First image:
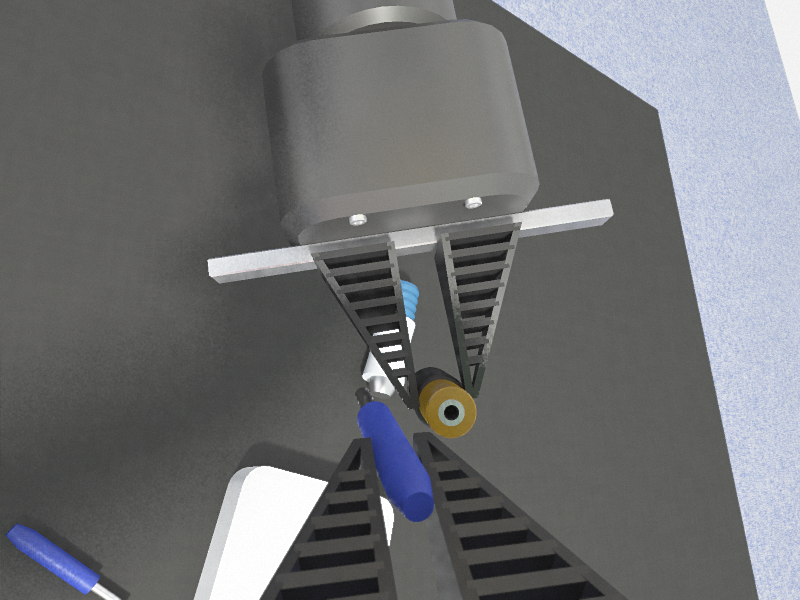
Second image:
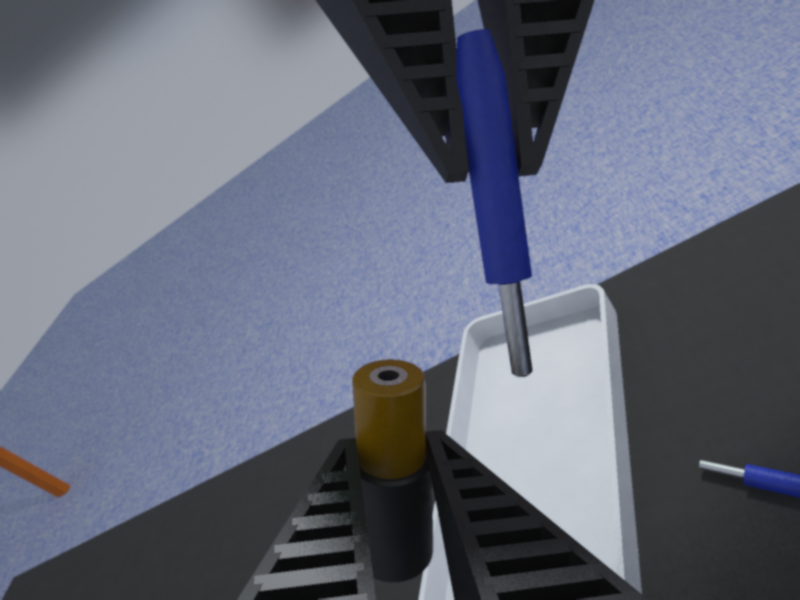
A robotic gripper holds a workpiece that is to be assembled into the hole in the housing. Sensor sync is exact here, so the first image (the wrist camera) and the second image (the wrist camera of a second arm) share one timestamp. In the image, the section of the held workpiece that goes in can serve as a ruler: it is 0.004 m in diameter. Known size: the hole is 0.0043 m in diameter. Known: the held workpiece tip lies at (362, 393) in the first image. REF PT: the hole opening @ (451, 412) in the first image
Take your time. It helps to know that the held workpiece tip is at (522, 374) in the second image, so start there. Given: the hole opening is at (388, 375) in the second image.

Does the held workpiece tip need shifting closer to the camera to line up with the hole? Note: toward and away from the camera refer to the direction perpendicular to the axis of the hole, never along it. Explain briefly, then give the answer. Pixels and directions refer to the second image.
The second image: tip at (522, 374), hole at (388, 375)
The first image: tip at (362, 393), hole at (451, 412)
Let g be the gap along the axis, d the offset away from the second image's camera, and s the offset to the right in the second image
s ≈ 25.2 mm
In the second image it looks -0.8 mm out along the axis: 0.87 g + 0.49 d - 0.07 s = -0.8
In the first image it looks -13.7 mm across the axis (right is positive): -0.75 d - 0.66 s = -13.7
Solving: g = 3.3 mm, d = -3.9 mm
=> no
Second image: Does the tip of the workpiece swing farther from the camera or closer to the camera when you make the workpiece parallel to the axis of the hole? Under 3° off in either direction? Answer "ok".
farther
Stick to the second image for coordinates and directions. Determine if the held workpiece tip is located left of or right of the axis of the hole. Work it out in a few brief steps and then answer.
Tip at (522, 374), hole at (388, 375)
Gap along the axis ≈ 3.2 mm
Pushed straight in, it lands at (521, 389)
Its miss has a component of 133.2 px right
Scale that way ≈ 5.28 px/mm
Offset = 133.2 / 5.28 = 25.2 mm
=> right
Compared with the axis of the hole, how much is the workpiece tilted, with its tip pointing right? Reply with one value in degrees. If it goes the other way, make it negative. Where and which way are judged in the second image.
+10
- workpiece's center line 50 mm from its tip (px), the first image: (405, 481)
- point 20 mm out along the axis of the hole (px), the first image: (465, 426)
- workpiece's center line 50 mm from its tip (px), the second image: (481, 91)
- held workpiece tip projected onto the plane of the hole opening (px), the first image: (362, 392)
